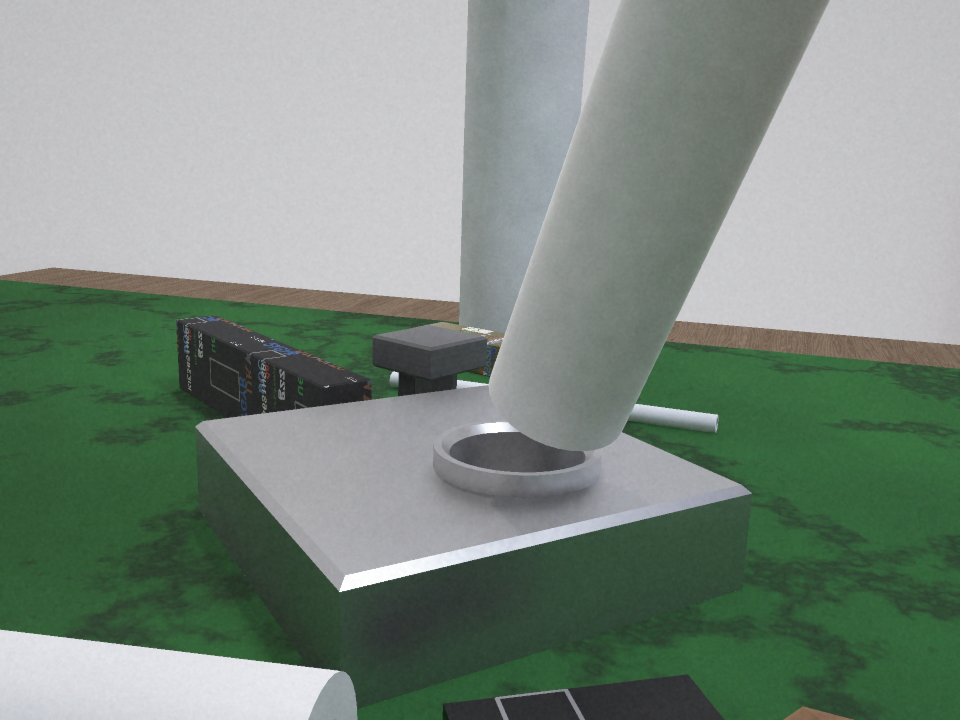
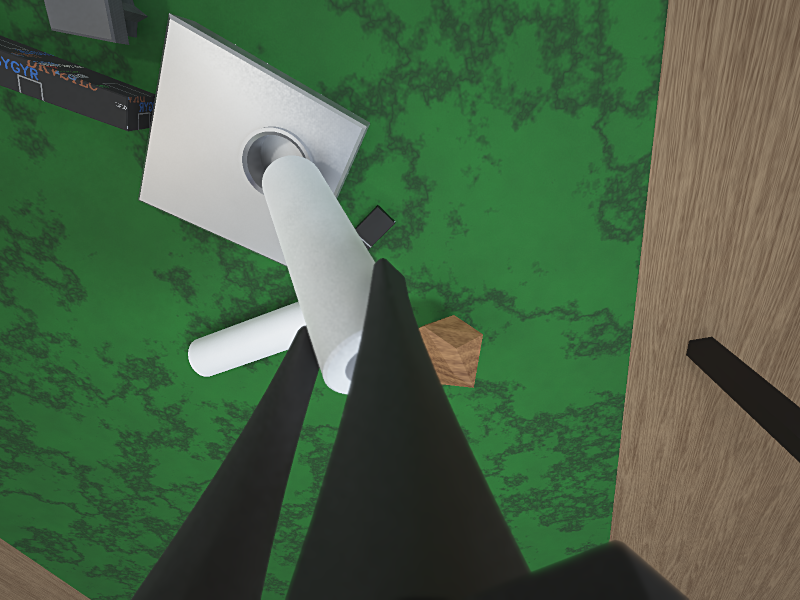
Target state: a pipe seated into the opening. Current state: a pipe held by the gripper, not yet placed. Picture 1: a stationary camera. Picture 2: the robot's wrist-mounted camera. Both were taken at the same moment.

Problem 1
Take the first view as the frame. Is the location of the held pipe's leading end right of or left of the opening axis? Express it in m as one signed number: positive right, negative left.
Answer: +0.0089
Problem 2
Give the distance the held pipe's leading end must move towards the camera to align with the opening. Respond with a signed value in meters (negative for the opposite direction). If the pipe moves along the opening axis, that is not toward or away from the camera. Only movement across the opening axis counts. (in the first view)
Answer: -0.0121
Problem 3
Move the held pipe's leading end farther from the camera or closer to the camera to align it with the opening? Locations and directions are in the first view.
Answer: farther
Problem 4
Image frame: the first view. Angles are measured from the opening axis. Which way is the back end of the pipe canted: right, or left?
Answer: It's canted right.
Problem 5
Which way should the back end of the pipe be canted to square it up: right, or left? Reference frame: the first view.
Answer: It should be canted left.
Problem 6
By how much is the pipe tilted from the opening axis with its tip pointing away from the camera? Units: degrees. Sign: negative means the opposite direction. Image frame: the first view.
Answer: +23
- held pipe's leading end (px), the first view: [557, 400]
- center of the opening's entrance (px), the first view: [517, 445]
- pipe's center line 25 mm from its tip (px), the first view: [592, 313]
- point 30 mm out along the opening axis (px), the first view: [522, 326]
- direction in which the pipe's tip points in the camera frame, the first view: [-0.25, 0.77, 0.59]
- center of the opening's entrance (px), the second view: [275, 167]
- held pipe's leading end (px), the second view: [293, 185]
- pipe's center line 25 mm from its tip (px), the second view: [303, 206]
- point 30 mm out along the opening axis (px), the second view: [257, 178]
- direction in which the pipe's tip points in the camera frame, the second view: [-0.40, -0.63, 0.66]
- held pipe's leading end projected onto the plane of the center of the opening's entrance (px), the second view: [300, 179]
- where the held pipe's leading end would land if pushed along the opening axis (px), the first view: [553, 463]
